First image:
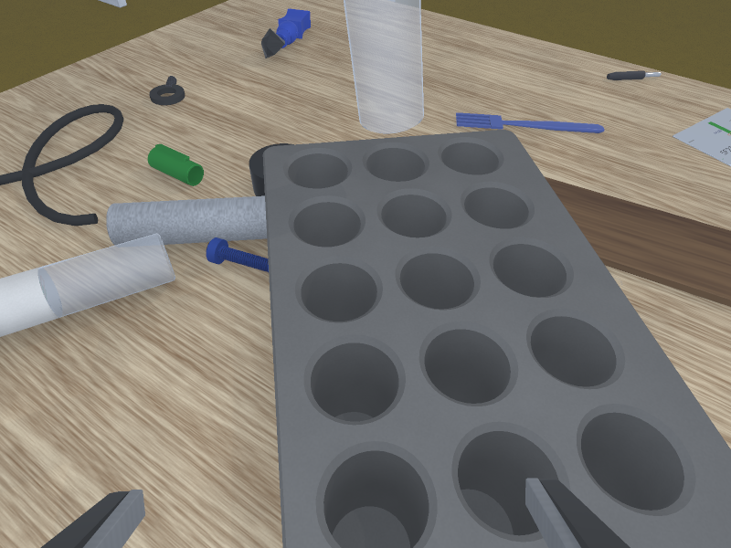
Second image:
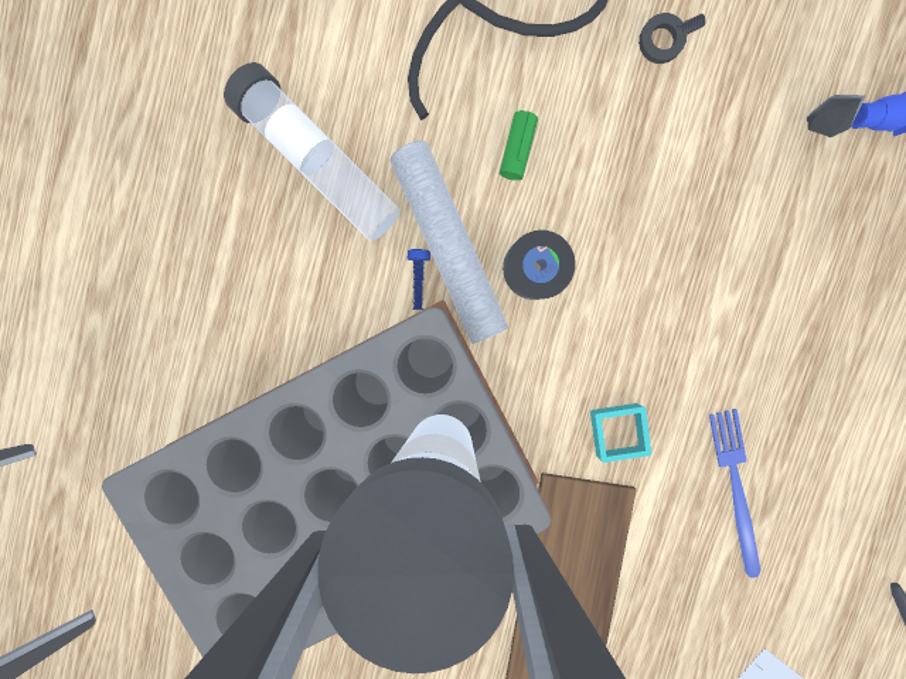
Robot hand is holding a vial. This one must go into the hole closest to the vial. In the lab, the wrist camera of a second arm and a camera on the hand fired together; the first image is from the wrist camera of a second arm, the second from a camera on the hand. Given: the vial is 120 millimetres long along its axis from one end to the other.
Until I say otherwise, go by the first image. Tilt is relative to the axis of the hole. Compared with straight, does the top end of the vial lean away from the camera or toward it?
away
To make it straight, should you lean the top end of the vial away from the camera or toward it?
toward
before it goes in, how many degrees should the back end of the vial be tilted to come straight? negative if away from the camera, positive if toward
+2°
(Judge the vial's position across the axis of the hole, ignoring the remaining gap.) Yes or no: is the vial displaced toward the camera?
Yes
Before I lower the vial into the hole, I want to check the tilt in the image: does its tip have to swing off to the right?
No
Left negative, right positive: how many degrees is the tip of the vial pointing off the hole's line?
8°
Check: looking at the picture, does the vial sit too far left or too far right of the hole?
Too far left
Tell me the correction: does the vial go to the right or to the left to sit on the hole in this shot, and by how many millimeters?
To the right, 3.5 millimeters
